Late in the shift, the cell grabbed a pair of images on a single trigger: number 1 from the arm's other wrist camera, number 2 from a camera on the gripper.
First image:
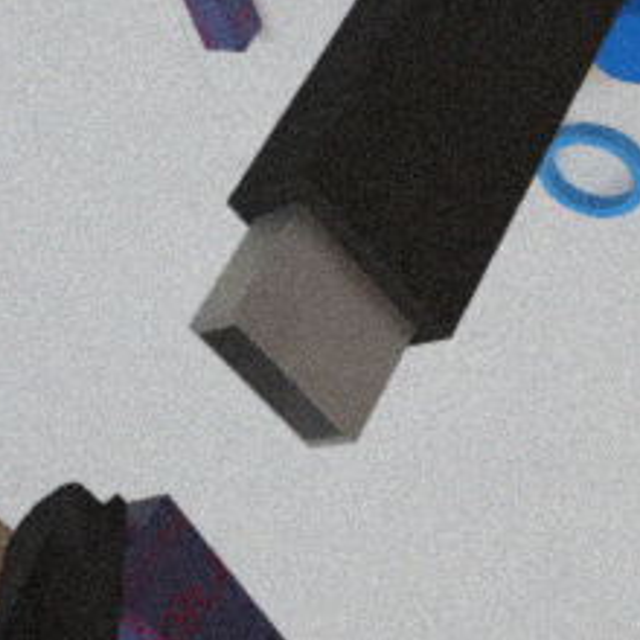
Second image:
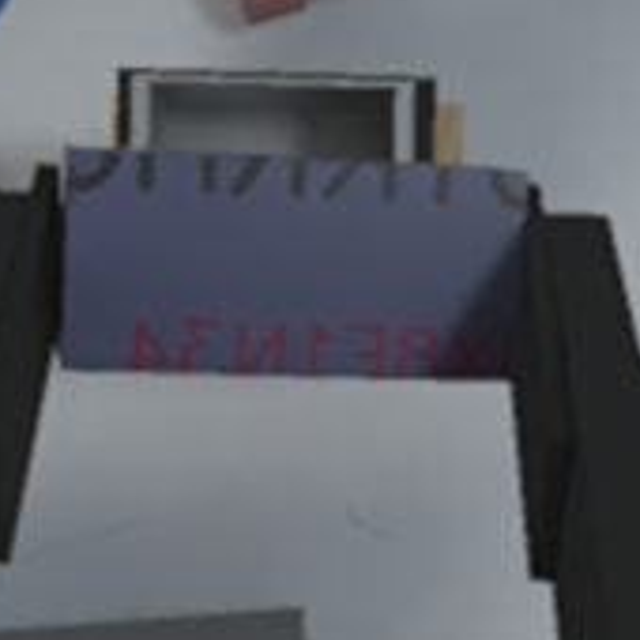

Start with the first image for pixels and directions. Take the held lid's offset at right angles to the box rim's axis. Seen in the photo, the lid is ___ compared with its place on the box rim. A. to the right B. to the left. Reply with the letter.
A
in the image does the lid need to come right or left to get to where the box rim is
left
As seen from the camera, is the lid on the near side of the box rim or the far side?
near
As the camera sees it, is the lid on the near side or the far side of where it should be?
the near side
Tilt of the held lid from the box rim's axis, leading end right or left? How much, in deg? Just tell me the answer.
4 degrees right
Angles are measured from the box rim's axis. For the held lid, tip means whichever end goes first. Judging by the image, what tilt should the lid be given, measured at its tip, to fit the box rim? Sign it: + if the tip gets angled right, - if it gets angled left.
-4°
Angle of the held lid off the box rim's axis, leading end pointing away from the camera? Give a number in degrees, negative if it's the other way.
11
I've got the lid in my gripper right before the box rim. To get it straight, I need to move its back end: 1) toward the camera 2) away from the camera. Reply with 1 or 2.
2
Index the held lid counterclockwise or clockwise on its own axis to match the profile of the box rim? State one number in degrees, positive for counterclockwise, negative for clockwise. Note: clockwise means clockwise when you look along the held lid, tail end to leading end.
1
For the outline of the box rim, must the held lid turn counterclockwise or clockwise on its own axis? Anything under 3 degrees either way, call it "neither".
neither
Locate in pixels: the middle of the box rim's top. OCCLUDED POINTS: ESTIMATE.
[272, 385]
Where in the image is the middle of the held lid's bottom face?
[206, 599]
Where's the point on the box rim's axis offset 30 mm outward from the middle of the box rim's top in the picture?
[162, 576]
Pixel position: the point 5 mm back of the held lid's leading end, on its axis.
[184, 632]
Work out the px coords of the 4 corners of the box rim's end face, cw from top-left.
[187, 327], [231, 315], [356, 442], [310, 448]
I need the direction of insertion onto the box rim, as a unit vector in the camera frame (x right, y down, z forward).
[0.46, -0.78, 0.43]
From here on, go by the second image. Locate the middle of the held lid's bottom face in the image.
[273, 255]
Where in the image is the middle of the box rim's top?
[272, 128]
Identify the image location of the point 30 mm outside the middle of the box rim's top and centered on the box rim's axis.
[265, 81]
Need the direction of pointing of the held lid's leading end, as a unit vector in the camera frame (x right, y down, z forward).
[-0.19, -0.08, 0.98]
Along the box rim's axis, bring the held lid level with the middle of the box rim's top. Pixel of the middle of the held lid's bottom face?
[279, 274]
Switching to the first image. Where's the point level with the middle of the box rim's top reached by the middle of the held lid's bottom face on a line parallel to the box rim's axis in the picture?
[335, 367]
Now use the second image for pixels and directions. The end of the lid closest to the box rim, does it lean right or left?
It leans left.
